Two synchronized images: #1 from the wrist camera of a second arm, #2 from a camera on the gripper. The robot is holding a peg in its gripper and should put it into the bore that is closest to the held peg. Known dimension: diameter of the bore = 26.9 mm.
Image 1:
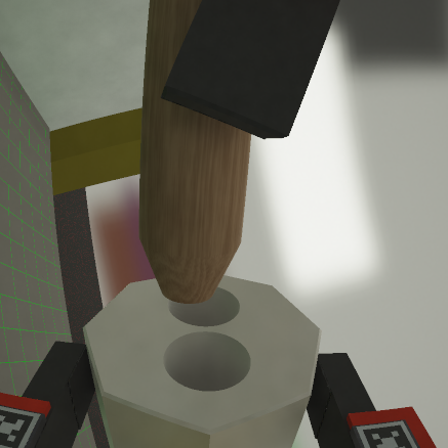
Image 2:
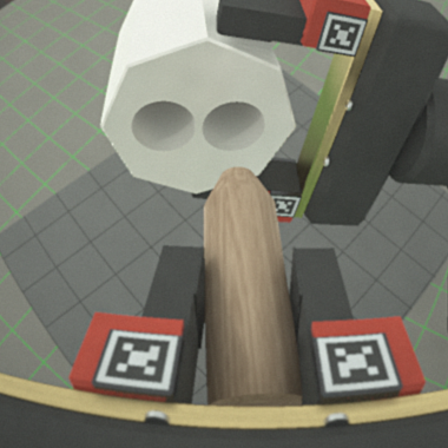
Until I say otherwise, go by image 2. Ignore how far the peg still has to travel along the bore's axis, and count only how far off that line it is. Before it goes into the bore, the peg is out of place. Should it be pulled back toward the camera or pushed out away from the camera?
Pulled back

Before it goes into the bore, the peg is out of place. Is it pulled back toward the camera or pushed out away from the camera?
Pushed out

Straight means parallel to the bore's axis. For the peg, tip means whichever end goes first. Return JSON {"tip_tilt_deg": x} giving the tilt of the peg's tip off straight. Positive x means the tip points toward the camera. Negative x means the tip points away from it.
{"tip_tilt_deg": -3}

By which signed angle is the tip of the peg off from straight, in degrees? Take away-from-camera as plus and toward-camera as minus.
+3°

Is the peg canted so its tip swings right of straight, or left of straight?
Right

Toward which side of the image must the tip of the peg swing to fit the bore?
Left

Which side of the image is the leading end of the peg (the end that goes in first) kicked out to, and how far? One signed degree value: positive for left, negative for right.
-5°

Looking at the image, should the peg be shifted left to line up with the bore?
No

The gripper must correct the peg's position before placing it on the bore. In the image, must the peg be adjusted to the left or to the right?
To the right

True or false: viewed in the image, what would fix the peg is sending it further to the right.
True
